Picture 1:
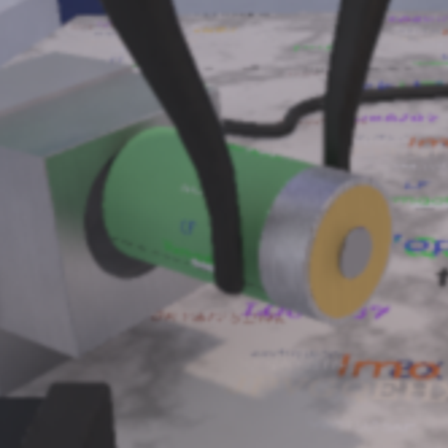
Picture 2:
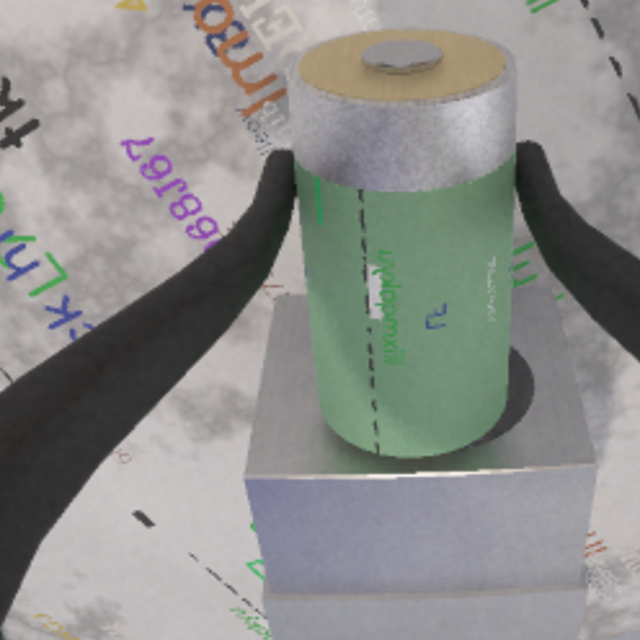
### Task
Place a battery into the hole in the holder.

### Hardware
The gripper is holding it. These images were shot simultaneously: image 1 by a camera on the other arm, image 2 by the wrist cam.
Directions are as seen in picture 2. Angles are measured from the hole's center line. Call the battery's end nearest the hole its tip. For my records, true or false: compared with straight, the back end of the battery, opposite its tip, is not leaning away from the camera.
False

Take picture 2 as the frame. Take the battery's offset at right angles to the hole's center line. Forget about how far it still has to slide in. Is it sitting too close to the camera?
Yes

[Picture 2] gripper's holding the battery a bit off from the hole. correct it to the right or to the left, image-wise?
to the right

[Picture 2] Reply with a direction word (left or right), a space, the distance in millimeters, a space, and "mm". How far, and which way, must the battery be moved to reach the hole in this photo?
right 4.8 mm

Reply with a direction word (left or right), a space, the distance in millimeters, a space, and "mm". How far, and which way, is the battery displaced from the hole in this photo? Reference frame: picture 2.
left 4.8 mm
